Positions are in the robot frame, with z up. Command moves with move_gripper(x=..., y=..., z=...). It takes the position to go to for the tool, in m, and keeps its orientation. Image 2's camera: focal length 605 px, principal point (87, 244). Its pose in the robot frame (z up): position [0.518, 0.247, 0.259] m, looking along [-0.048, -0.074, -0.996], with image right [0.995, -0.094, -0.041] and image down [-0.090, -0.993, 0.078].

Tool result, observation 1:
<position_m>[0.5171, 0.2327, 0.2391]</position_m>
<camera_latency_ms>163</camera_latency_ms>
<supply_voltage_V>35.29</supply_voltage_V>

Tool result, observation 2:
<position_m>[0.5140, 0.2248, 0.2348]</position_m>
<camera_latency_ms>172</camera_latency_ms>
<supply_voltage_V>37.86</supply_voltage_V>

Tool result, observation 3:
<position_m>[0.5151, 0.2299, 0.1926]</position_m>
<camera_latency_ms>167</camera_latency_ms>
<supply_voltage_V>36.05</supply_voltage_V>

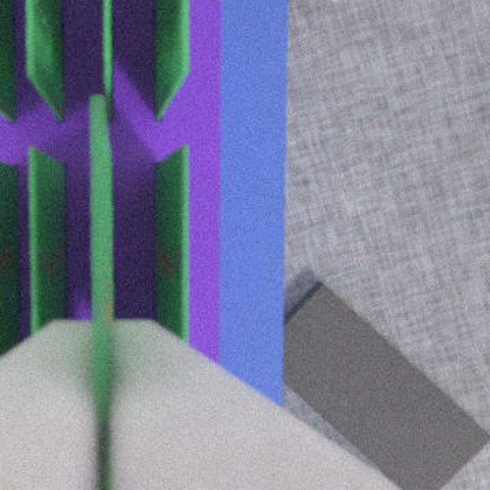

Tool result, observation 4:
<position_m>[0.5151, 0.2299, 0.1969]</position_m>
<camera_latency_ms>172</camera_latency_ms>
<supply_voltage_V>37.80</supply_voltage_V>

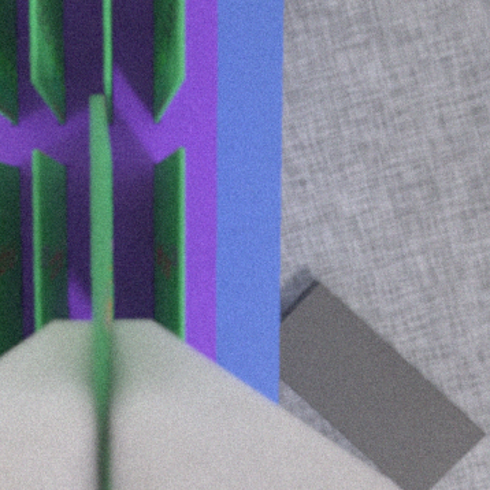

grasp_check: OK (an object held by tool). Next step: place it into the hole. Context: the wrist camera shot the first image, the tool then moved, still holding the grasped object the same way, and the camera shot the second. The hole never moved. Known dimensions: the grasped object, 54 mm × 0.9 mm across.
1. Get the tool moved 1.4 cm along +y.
move_gripper(x=0.5151, y=0.2439, z=0.1969)
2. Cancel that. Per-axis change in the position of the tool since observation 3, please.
[0.0000, 0.0000, 0.0043]
